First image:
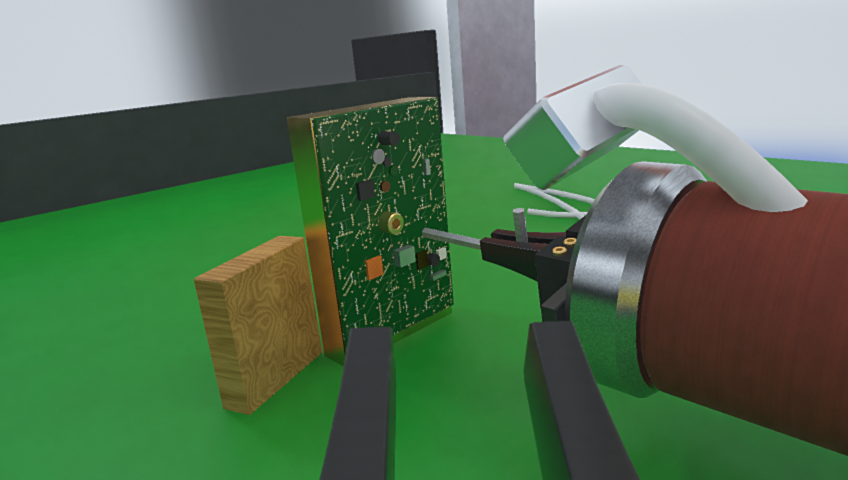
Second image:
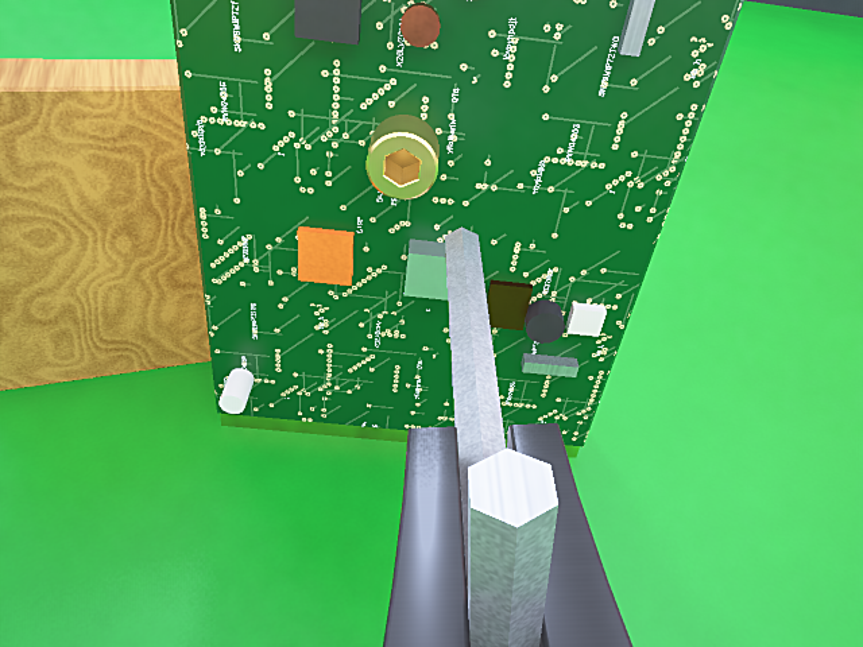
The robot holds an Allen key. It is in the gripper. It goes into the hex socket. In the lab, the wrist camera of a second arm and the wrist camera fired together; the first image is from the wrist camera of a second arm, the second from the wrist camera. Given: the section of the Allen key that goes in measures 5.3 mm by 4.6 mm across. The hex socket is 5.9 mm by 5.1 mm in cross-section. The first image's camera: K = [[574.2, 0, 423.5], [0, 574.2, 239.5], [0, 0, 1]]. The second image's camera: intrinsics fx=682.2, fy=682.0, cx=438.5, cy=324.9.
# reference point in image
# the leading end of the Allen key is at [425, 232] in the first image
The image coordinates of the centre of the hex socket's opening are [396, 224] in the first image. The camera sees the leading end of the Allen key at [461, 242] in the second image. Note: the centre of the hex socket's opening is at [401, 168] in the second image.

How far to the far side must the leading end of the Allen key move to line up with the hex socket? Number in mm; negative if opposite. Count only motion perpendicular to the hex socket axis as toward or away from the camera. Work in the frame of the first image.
-10.9
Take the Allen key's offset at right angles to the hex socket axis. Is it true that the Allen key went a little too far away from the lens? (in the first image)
Yes
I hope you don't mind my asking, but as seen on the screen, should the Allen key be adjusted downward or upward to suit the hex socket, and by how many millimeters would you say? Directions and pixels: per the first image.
Upward, 0.9 mm
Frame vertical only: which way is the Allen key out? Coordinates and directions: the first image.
Toward the bottom
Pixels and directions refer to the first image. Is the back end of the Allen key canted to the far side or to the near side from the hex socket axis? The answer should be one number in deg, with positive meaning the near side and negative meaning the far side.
-2
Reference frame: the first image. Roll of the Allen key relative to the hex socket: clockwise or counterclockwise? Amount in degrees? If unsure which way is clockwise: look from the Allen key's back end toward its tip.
8 deg counterclockwise
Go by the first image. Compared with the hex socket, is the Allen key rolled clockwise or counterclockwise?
counterclockwise
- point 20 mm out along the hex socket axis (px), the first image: [424, 230]
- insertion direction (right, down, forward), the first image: [-0.69, -0.17, 0.70]
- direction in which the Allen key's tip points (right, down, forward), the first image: [-0.72, -0.17, 0.67]
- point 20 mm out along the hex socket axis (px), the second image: [392, 237]
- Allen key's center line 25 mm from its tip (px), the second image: [472, 359]
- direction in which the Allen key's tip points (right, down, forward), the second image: [-0.02, -0.62, 0.78]
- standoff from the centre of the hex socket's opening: 10.3 mm
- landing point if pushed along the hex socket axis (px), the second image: [460, 208]
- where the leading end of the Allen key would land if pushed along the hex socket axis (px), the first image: [411, 229]
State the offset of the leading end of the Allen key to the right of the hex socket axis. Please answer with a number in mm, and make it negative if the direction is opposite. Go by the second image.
+9.1
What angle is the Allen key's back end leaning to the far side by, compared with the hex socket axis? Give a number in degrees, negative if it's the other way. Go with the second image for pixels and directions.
+1
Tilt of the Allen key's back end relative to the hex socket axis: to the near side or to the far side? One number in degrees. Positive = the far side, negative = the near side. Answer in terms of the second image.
+1
